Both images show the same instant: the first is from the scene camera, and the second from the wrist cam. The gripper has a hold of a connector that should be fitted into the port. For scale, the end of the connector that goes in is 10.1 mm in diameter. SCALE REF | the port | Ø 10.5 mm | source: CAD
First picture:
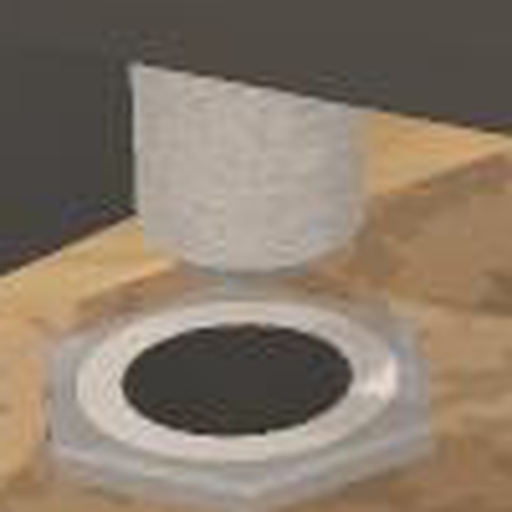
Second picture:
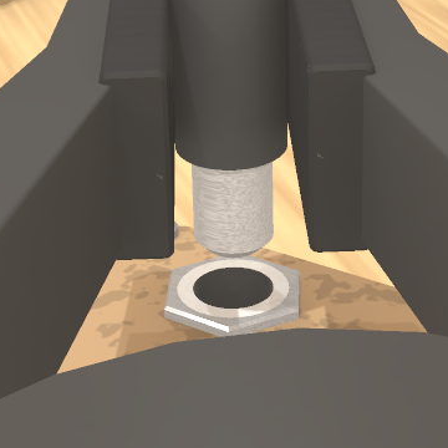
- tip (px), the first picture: (251, 244)
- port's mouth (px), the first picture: (236, 380)
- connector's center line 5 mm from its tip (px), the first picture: (248, 145)
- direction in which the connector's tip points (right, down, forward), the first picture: [0.05, 0.88, 0.47]
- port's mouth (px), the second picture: (233, 287)
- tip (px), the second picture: (234, 243)
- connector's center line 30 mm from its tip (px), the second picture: (228, 24)
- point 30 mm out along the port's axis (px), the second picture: (227, 73)
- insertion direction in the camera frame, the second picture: [0.03, 0.94, 0.35]
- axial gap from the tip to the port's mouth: 7.0 mm
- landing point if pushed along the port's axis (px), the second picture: (235, 291)
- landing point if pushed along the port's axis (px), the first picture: (259, 380)

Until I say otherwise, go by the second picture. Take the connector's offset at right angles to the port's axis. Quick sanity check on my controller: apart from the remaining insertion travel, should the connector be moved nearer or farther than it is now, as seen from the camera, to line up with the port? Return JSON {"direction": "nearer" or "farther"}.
{"direction": "farther"}

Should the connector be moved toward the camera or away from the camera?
away from the camera

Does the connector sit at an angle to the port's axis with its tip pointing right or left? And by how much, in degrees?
0 deg

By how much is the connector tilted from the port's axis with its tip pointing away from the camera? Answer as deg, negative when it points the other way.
+1
